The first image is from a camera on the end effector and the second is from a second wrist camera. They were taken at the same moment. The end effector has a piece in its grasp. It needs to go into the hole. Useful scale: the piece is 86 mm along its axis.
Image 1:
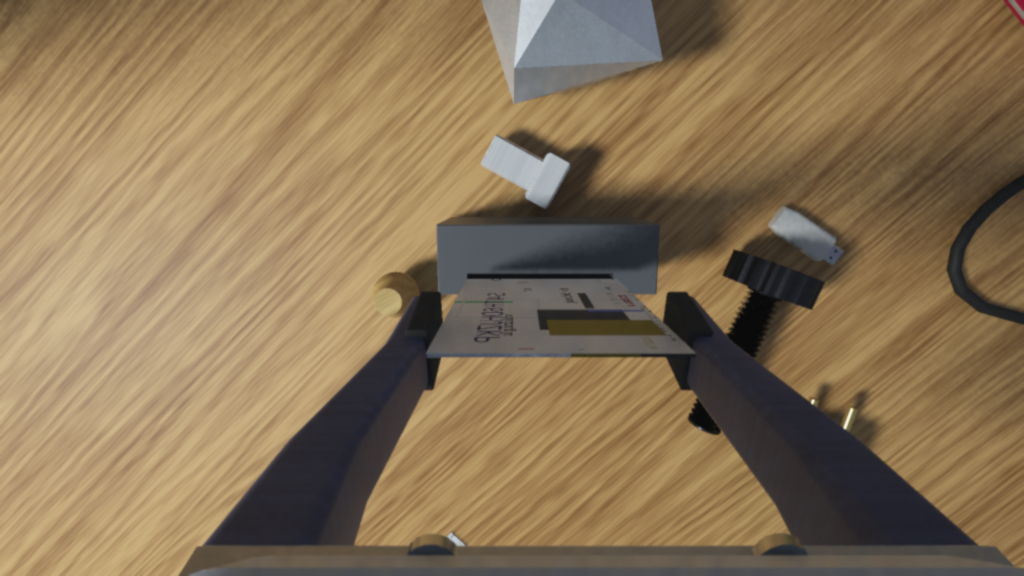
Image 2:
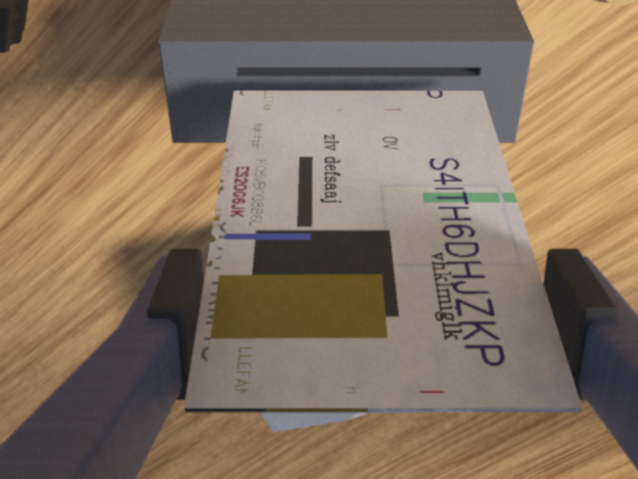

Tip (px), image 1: (541, 279)
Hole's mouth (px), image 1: (540, 276)
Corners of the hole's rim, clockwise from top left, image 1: (467, 273), (613, 273), (612, 279), (467, 279)
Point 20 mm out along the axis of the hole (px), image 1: (542, 286)
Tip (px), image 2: (358, 92)
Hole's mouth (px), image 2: (358, 71)
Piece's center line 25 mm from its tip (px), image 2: (363, 157)
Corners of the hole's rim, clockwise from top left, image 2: (236, 67), (480, 67), (479, 76), (236, 76)
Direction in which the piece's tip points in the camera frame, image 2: [0.00, -0.64, 0.77]
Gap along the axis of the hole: 8.8 mm
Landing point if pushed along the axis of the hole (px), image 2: (356, 72)
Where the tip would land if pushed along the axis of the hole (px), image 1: (540, 275)
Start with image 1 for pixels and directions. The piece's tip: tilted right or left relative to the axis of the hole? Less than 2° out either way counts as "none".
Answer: none
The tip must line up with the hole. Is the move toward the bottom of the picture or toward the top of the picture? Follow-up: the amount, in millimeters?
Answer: Down, 0.2 mm
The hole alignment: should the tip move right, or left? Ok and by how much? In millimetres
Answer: Left, 0.3 mm
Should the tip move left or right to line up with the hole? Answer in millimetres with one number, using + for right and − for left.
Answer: -0.3
